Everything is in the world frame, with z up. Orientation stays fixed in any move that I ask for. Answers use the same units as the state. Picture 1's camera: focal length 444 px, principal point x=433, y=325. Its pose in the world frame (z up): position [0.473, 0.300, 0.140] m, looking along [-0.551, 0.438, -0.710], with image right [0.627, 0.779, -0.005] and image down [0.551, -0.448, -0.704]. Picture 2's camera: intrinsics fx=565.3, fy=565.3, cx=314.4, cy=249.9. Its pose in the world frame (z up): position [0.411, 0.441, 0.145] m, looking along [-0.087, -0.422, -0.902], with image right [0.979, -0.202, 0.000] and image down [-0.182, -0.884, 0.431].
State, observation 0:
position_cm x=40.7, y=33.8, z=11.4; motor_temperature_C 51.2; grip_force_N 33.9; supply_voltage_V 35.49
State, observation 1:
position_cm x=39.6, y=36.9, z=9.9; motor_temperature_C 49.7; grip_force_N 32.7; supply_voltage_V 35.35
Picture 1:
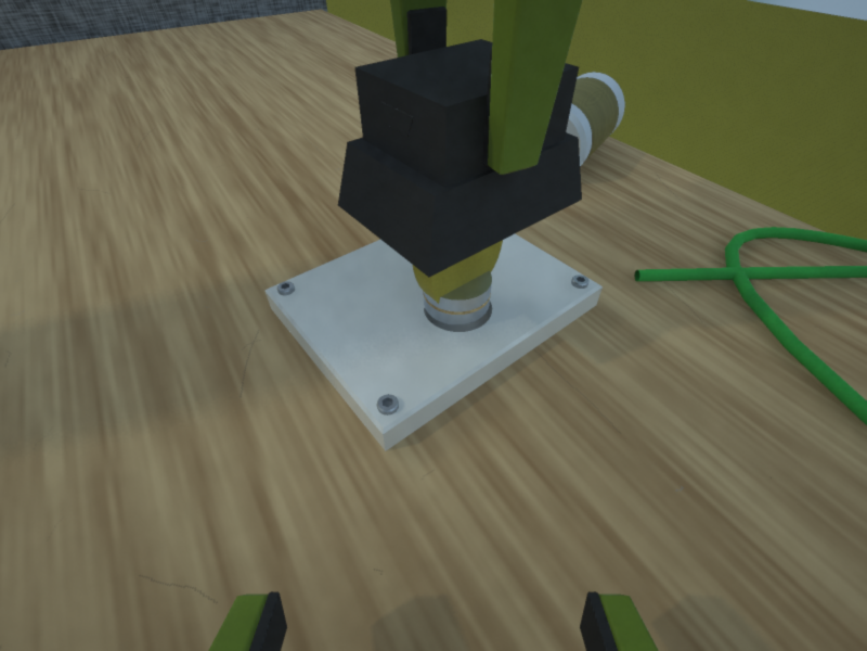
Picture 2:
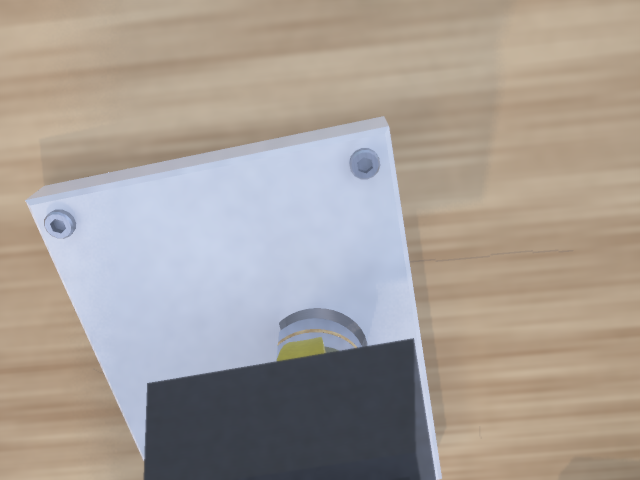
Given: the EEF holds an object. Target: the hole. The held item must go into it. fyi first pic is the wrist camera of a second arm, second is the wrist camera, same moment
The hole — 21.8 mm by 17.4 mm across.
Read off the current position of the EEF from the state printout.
x=39.6, y=36.9, z=9.9
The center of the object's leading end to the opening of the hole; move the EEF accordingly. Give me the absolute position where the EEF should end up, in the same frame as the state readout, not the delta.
x=39.6, y=36.9, z=9.7
